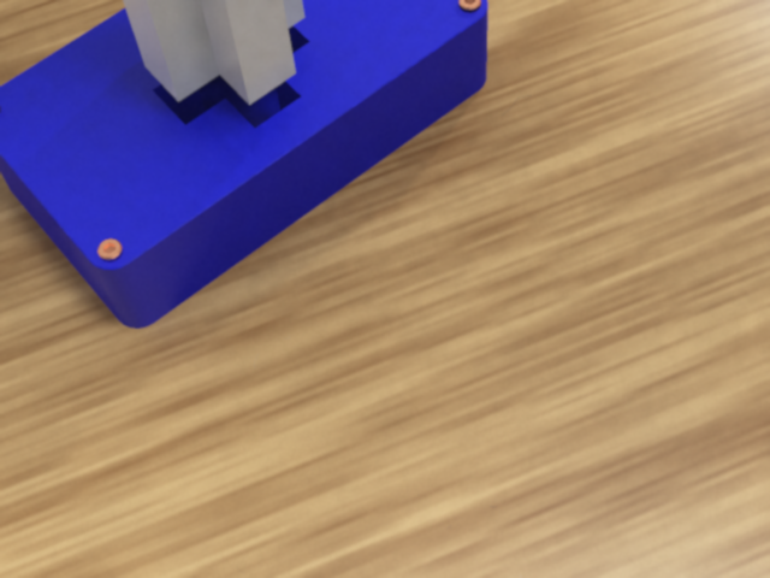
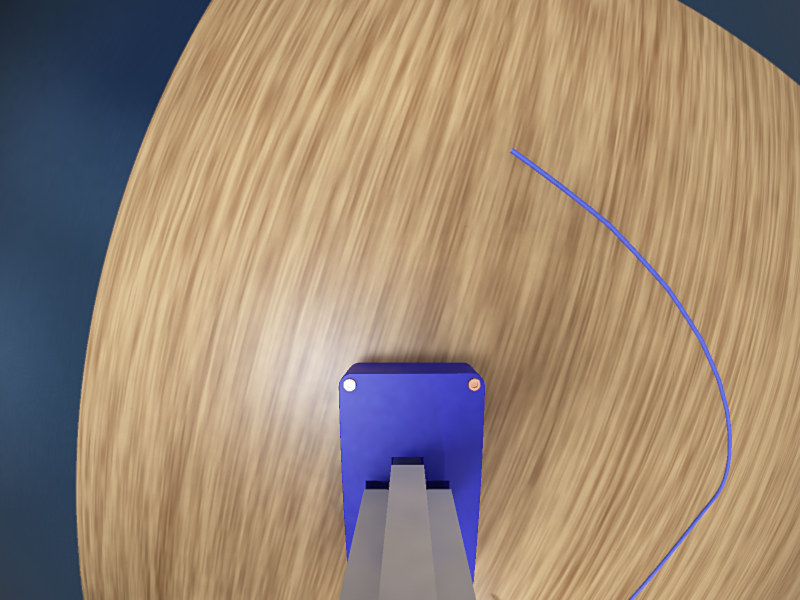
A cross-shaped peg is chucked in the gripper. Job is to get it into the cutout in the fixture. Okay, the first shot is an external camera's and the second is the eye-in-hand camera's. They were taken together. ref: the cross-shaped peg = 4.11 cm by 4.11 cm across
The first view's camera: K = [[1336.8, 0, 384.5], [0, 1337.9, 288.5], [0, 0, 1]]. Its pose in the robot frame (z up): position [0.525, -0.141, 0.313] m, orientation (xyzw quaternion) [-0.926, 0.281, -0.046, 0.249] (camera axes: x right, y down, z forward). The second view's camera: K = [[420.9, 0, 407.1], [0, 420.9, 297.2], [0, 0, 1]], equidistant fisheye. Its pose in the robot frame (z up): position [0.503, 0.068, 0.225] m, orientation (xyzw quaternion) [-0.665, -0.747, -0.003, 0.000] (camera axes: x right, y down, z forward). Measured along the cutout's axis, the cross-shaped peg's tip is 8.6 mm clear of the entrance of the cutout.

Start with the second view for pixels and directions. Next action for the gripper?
It's lined up and straight, so slide it straight in.
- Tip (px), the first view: [226, 44]
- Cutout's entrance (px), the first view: [231, 65]
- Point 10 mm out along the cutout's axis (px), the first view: [225, 41]
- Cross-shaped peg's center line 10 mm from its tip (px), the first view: [220, 19]
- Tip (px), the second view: [407, 502]
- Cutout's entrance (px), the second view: [407, 494]
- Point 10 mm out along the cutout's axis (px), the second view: [407, 503]
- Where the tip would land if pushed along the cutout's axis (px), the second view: [407, 494]
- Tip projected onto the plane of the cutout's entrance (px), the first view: [231, 65]
